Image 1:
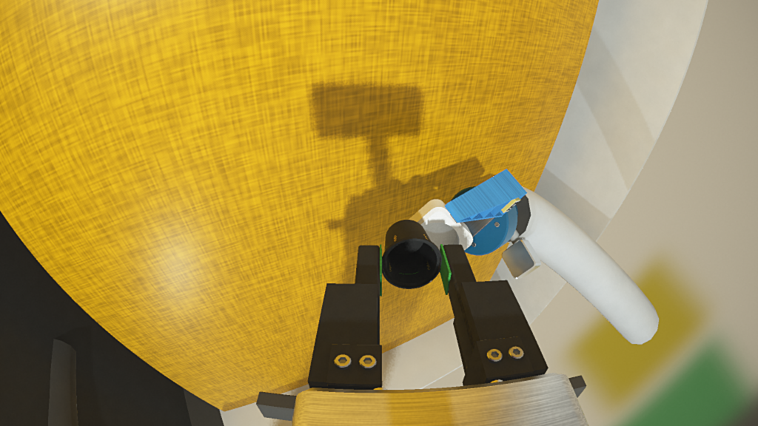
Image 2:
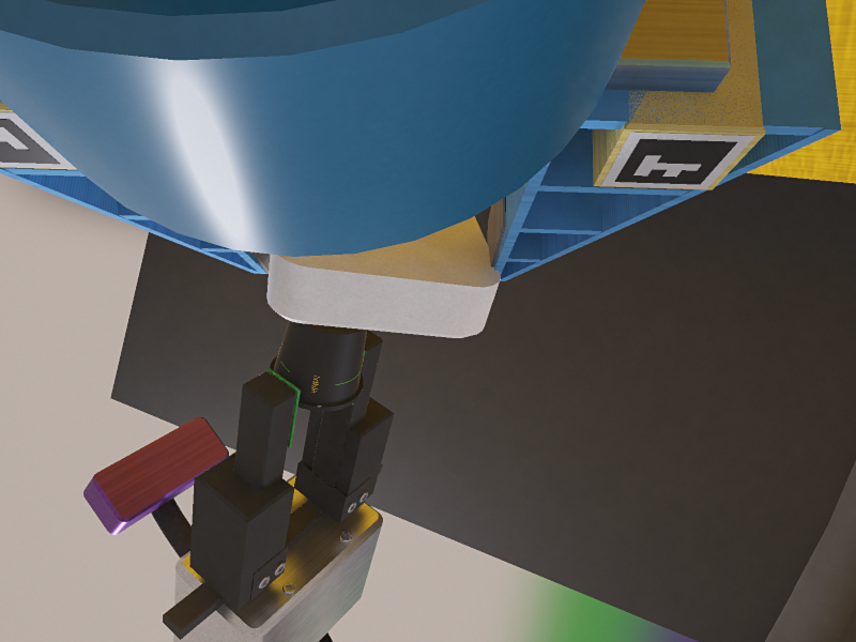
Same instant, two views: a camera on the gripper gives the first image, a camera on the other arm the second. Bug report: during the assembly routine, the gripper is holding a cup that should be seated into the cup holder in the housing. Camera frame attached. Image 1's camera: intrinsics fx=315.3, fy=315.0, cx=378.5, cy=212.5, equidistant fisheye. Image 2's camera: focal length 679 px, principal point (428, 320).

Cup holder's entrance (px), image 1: (434, 244)
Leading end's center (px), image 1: (405, 237)
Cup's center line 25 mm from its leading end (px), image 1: (411, 261)
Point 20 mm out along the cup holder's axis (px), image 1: (439, 259)
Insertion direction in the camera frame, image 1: [0.00, -0.45, 0.89]
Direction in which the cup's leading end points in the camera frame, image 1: [-0.04, -0.44, 0.90]
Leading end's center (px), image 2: (331, 312)
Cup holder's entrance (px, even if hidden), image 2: (368, 281)
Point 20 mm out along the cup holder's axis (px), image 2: (354, 344)
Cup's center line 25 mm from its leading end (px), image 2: (318, 371)
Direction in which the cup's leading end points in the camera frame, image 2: [0.26, -0.81, -0.52]
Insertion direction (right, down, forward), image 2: [0.22, -0.81, -0.54]
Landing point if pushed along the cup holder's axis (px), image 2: (350, 211)
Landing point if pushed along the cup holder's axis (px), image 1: (401, 210)
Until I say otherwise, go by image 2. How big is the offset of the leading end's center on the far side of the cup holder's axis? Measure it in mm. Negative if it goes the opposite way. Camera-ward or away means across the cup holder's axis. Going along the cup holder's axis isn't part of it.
38
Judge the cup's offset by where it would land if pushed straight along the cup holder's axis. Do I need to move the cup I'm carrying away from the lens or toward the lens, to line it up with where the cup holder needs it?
I need to move it toward the lens.
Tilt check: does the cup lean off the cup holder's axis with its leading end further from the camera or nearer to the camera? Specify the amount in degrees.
Further, 1°
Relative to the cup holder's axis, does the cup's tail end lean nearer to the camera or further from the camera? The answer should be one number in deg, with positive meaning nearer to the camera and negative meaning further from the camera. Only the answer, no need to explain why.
1
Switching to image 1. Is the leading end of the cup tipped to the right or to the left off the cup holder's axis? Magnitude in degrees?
Left, 3°
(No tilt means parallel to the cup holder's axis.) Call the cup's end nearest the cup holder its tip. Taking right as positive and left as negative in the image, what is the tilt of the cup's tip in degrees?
-3°
